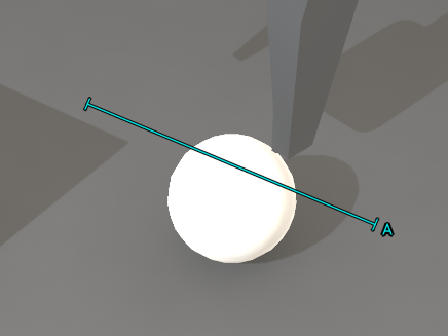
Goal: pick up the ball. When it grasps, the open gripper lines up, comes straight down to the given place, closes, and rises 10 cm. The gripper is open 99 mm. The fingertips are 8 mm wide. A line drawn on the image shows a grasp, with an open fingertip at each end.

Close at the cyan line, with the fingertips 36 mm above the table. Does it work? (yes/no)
no
